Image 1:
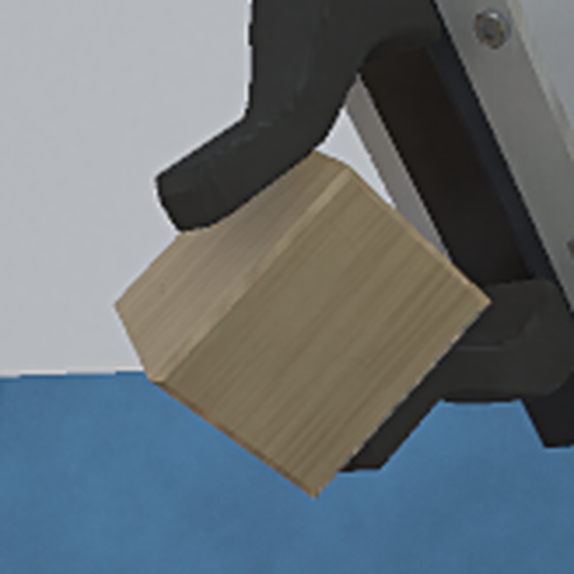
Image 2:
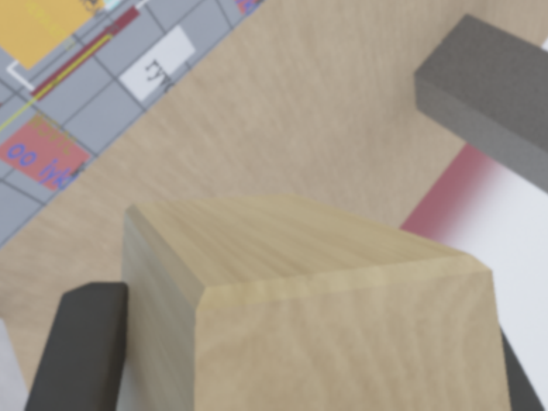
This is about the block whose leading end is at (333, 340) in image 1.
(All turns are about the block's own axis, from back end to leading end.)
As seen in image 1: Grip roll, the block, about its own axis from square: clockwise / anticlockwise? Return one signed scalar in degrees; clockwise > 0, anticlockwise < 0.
-19
